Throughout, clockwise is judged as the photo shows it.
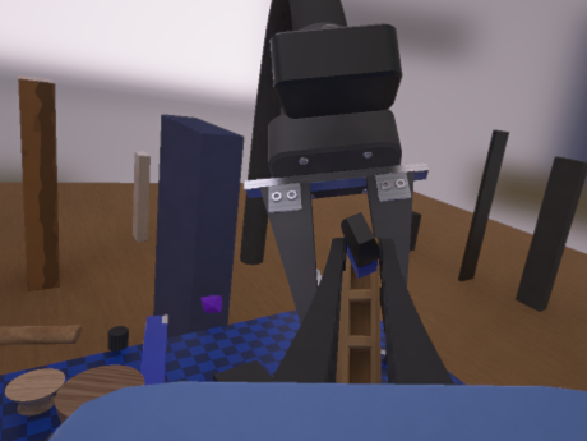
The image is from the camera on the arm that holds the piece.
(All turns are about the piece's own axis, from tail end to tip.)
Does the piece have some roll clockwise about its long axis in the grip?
No
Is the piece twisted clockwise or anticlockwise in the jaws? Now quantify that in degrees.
Anticlockwise, 25.1°
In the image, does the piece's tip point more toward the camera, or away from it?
Away
